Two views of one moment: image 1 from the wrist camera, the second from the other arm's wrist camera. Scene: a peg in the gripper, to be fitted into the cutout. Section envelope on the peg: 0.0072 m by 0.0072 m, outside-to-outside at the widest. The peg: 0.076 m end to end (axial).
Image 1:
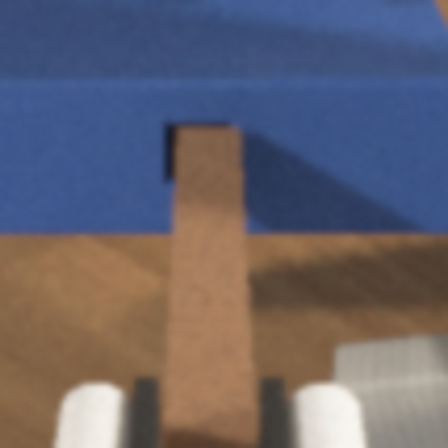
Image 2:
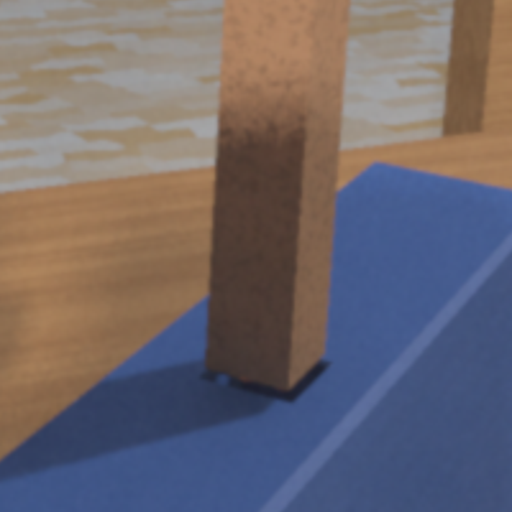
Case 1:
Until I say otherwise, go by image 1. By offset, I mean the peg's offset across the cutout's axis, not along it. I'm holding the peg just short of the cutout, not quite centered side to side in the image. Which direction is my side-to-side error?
Rightward.
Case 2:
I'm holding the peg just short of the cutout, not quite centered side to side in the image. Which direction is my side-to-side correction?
Leftward.
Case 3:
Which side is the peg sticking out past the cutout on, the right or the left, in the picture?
right
